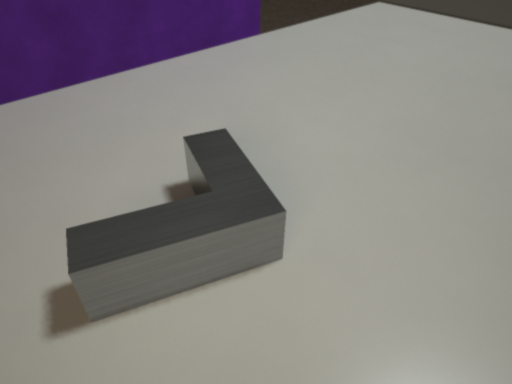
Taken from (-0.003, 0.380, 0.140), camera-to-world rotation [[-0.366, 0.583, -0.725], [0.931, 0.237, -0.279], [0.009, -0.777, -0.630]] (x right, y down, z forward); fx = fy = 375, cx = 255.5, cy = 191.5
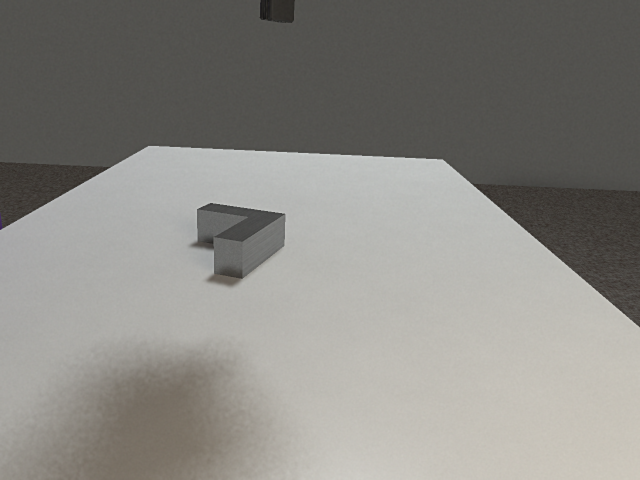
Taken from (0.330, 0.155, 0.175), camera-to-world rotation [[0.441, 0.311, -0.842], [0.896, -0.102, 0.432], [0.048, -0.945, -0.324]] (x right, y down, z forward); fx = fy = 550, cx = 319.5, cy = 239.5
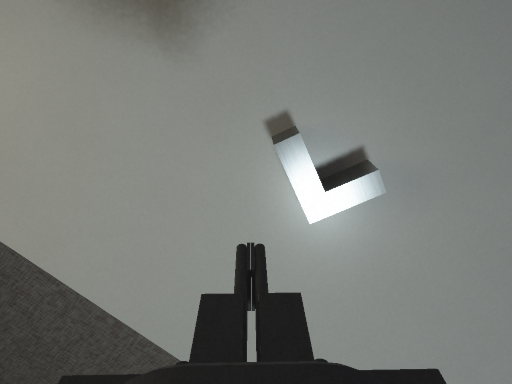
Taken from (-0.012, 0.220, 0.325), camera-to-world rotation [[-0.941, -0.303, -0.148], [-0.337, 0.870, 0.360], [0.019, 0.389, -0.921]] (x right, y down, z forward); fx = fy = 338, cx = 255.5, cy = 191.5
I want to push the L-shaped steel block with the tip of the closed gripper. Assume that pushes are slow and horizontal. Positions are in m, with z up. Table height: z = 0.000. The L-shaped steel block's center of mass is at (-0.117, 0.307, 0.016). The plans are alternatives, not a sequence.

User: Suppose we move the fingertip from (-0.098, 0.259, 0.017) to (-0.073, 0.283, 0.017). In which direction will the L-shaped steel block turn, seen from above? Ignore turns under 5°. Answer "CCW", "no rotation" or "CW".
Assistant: CCW

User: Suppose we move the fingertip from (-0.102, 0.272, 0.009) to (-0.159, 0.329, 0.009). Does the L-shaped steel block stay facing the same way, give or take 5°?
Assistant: No

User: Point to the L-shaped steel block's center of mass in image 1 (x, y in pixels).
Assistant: (199, 217)

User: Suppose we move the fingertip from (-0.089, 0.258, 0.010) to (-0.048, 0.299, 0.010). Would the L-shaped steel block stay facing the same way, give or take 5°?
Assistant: No.

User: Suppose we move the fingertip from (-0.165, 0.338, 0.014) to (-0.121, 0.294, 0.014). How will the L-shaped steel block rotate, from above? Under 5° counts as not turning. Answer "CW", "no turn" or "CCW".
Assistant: CCW

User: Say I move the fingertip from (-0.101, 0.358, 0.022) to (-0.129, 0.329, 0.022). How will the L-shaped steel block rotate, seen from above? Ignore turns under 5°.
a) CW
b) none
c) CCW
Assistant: c

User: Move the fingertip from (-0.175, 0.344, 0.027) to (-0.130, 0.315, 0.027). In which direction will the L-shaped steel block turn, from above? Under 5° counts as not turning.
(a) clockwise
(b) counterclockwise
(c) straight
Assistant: c
